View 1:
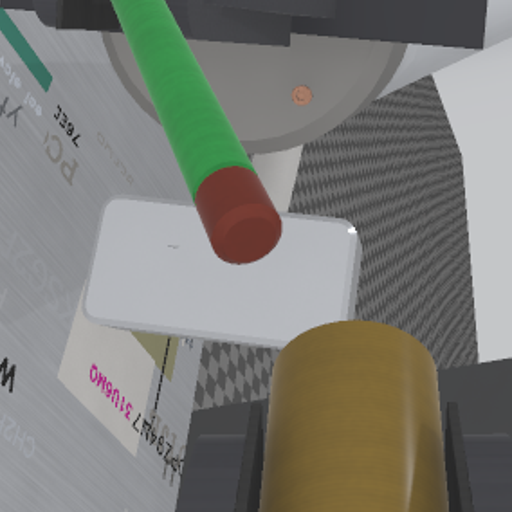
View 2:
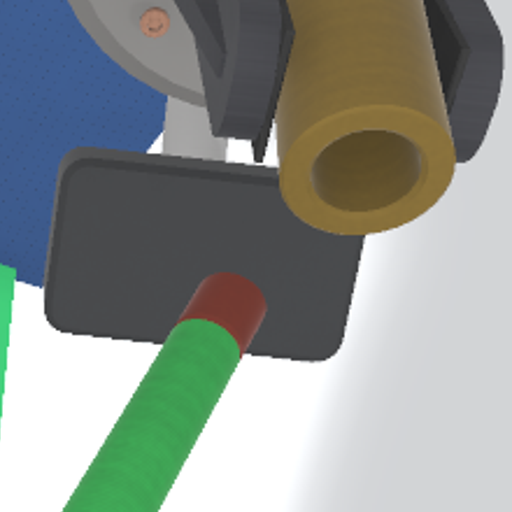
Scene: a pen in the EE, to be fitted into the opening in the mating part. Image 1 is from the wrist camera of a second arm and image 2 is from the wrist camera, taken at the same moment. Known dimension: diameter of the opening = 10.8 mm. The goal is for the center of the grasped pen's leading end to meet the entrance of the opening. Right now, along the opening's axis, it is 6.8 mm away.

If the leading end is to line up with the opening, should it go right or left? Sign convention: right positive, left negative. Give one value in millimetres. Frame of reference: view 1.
11.8
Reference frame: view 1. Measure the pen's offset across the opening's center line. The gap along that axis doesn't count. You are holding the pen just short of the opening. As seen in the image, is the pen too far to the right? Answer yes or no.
No
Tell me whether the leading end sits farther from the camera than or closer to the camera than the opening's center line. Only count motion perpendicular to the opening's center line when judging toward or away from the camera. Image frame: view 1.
Closer
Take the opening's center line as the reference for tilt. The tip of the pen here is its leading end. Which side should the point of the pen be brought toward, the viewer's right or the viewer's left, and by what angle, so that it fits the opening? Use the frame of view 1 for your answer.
The viewer's left, 21°
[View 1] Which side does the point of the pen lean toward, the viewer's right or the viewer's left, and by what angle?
The viewer's right, 21°
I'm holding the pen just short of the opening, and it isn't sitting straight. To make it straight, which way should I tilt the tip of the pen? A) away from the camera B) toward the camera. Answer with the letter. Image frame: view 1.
A
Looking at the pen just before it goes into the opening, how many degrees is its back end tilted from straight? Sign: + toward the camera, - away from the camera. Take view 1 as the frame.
-6°
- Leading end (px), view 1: (249, 239)
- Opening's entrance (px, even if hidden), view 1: (354, 375)
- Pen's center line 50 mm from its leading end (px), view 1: (157, 43)
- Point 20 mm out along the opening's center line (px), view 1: (354, 246)
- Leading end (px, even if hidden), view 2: (234, 296)
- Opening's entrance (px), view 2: (366, 175)
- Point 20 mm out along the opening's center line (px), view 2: (385, 314)
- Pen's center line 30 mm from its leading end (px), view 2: (128, 480)
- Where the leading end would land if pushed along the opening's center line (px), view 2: (233, 253)
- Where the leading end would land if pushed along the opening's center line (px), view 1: (243, 286)
